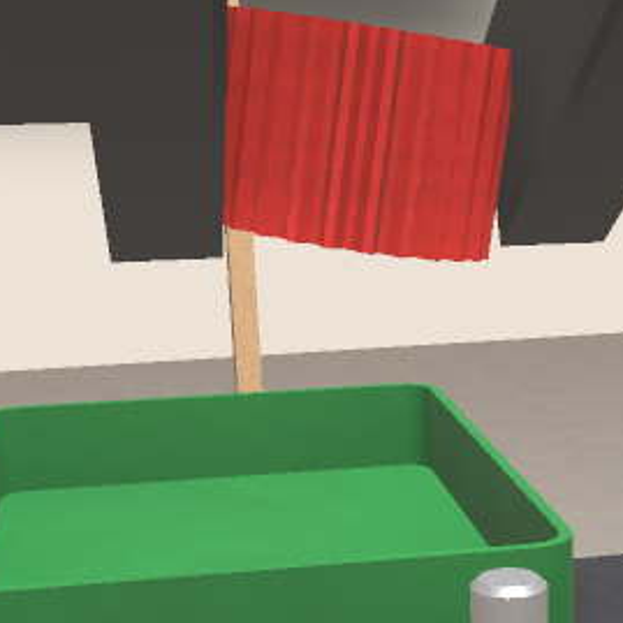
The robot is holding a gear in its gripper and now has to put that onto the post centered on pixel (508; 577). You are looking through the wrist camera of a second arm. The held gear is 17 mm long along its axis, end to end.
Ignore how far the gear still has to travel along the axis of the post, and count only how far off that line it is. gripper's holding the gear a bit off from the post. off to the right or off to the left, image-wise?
to the left
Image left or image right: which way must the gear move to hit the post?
Image right
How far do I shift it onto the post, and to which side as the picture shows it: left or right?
13.4 mm to the right
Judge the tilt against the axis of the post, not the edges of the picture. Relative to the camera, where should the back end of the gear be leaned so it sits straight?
Toward the camera
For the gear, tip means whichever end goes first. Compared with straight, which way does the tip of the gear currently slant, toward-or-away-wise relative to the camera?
Toward the camera
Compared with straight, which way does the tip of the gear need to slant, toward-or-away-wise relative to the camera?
Away from the camera
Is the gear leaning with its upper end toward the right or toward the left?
Its upper end is leaning toward the right.
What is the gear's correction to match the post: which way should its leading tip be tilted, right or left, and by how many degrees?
Right, 10 degrees
